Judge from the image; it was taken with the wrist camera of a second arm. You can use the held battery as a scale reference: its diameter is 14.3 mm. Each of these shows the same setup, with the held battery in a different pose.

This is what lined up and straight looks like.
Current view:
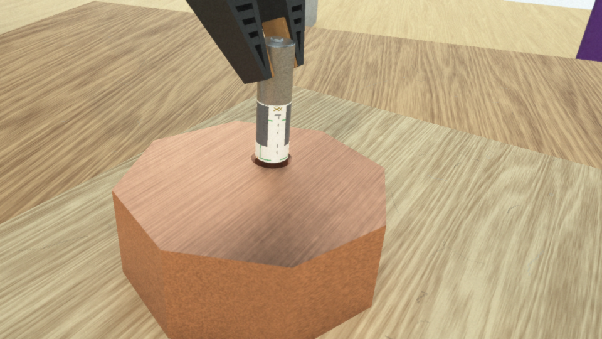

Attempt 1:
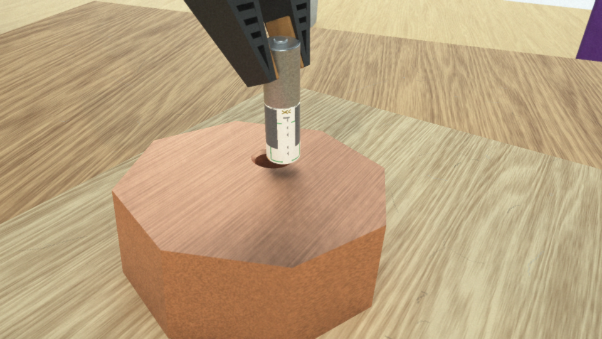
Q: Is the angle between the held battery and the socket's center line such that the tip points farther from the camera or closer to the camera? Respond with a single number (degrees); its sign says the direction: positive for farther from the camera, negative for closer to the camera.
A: 6
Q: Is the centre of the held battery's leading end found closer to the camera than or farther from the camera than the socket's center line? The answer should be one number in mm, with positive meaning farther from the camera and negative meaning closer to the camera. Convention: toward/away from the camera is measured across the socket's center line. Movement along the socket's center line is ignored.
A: -4.1

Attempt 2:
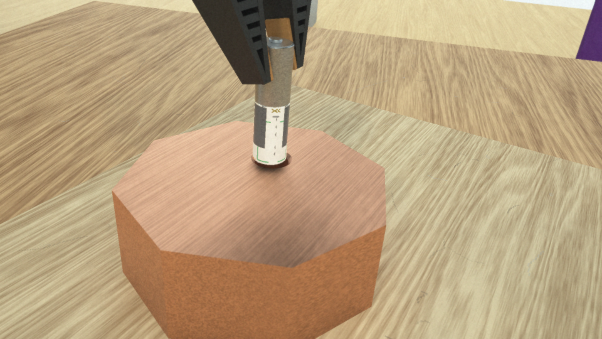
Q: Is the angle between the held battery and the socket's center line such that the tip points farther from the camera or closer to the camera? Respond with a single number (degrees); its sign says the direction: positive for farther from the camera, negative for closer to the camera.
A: 0
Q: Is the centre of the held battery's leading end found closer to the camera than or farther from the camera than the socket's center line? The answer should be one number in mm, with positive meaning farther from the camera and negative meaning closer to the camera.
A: -2.3

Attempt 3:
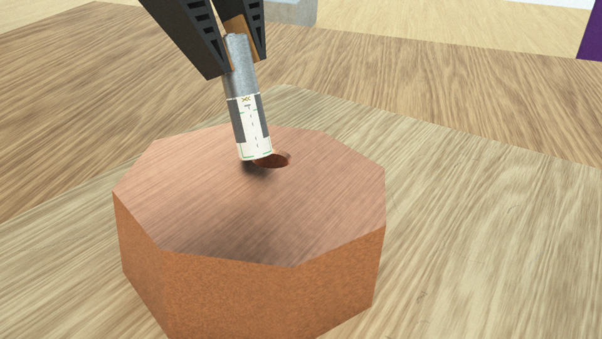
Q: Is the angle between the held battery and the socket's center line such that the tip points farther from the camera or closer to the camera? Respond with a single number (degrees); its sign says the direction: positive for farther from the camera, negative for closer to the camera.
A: -19
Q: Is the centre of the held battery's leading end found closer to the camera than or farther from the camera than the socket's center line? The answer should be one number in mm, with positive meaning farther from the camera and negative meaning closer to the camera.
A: -3.9

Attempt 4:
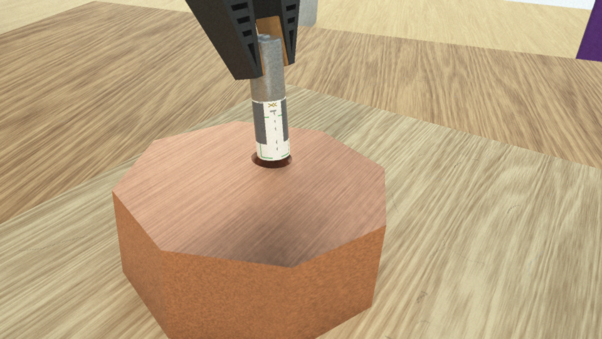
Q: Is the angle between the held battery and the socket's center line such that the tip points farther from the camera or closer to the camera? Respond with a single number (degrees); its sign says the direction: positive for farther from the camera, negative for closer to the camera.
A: -4
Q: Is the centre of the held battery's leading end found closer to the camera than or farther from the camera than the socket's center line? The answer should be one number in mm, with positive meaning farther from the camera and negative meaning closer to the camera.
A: 1.6

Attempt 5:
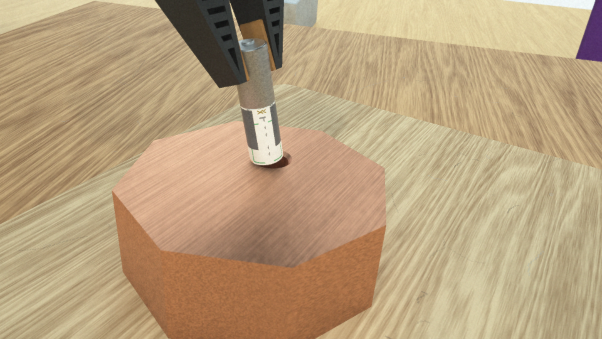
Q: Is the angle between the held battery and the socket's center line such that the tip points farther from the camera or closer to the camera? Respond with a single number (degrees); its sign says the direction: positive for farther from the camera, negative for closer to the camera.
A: 3
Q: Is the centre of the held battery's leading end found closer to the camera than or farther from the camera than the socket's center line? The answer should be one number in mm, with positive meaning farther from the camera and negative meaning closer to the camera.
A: -1.4

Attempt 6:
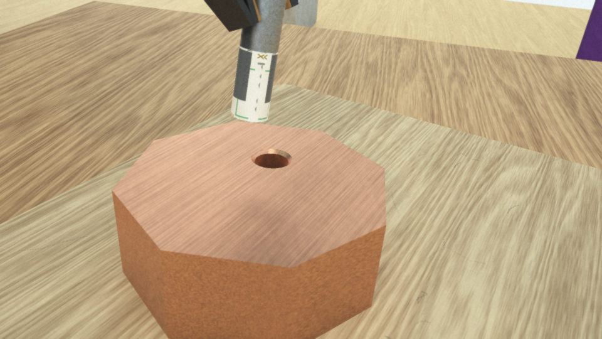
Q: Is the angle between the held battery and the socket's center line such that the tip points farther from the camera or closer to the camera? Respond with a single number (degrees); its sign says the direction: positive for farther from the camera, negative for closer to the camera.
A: -7
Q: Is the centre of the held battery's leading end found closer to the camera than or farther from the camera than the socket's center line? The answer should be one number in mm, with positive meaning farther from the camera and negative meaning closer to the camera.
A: -14.1

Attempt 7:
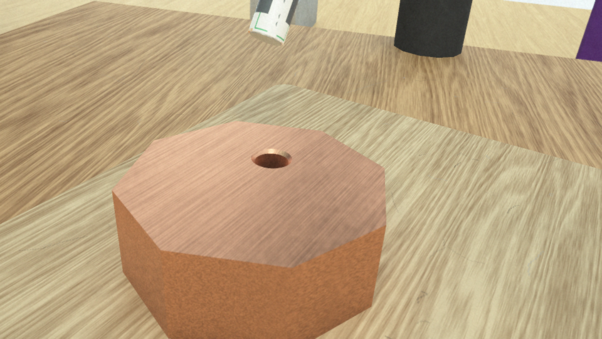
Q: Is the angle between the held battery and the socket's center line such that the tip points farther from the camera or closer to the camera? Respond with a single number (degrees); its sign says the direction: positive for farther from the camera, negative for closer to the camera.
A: -28
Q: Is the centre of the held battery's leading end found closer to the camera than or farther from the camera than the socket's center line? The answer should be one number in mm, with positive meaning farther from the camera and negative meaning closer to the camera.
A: 0.5
